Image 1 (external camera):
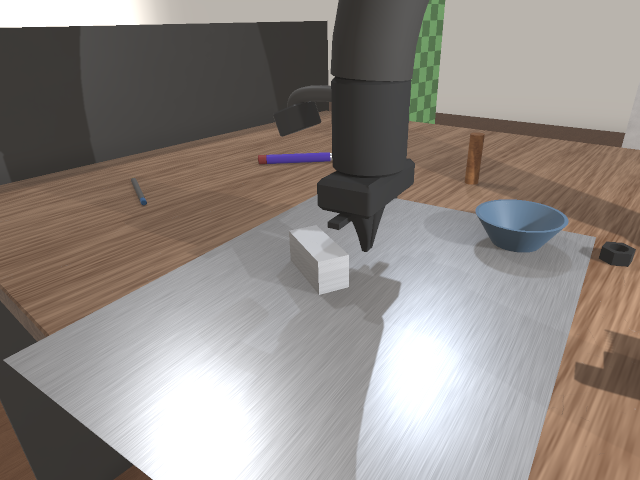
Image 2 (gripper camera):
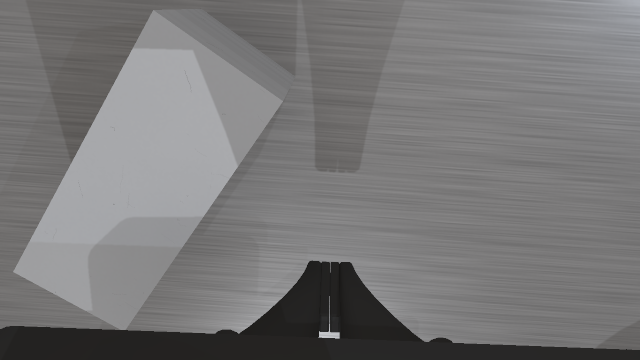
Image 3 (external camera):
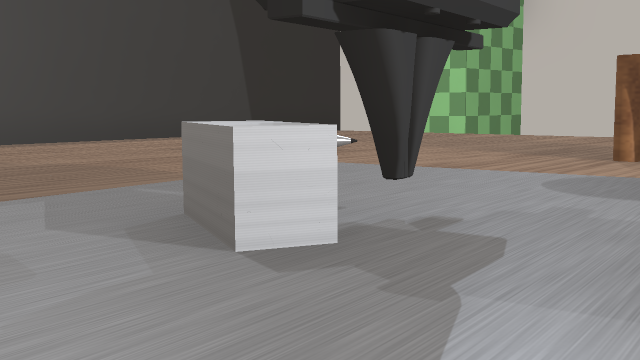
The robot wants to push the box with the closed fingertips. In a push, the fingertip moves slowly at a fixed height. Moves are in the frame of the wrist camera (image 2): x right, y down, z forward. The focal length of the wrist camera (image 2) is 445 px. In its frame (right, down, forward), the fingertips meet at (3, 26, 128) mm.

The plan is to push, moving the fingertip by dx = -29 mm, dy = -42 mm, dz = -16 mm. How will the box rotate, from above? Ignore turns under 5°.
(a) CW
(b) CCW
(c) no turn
b

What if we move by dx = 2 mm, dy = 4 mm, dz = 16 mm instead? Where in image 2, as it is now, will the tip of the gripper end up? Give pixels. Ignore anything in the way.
(334, 272)

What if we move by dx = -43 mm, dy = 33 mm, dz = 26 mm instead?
(204, 348)
